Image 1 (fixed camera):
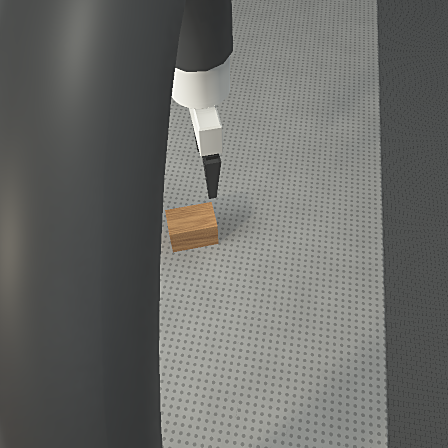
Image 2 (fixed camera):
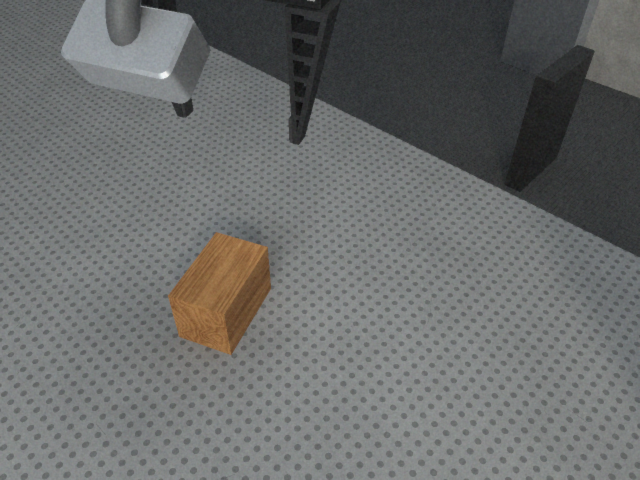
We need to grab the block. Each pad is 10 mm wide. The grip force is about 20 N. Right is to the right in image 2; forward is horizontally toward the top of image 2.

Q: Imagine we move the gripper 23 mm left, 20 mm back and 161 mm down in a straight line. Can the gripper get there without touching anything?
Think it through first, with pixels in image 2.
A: Path of the gripper's tip: [239, 126] to [227, 300]
Height above the table: 176 mm to 15 mm
Nothing is in the way.
Answer: Yes.
